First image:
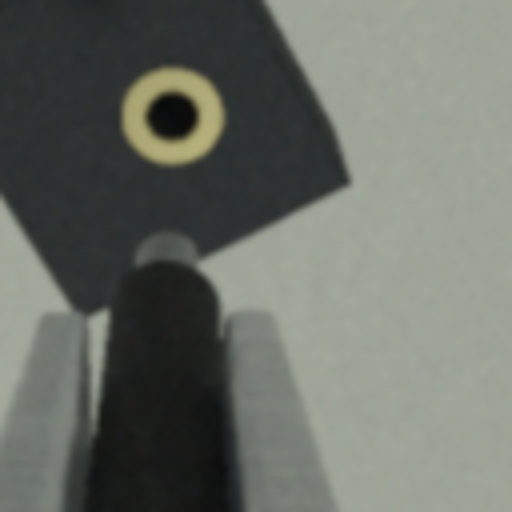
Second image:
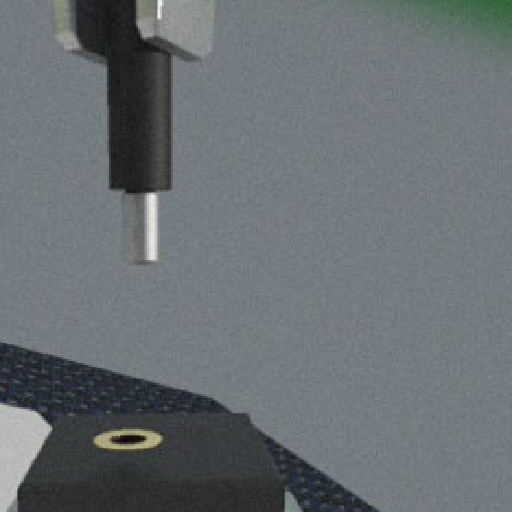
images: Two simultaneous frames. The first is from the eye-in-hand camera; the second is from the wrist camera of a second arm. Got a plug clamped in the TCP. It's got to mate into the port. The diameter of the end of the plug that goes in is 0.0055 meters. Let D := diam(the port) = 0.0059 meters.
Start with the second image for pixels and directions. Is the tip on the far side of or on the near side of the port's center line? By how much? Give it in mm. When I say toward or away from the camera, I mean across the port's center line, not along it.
Far side, 3 mm

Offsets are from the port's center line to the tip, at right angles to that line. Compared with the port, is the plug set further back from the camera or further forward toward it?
Further back

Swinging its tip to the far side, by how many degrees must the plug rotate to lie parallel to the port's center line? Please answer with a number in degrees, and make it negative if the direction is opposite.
-1

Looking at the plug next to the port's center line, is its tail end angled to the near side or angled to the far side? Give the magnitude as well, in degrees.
Near side, 1°

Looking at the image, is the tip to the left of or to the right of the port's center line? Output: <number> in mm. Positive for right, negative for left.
3

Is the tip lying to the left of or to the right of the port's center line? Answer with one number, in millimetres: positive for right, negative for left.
3

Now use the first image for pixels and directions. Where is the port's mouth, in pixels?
(172, 116)

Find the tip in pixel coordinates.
(168, 257)

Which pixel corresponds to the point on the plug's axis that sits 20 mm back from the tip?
(163, 363)

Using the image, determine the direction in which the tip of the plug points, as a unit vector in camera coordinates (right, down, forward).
[-0.02, -0.30, 0.95]

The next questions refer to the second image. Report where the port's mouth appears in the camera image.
(128, 439)

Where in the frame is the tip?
(141, 264)

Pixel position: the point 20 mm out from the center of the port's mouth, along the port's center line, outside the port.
(124, 308)

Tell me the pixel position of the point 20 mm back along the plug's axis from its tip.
(139, 125)

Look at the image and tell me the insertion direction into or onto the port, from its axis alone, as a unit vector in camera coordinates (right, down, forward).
[0.01, 0.98, 0.19]

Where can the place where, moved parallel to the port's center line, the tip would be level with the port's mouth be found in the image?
(144, 432)

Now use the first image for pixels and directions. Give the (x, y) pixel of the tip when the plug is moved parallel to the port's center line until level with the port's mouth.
(168, 154)
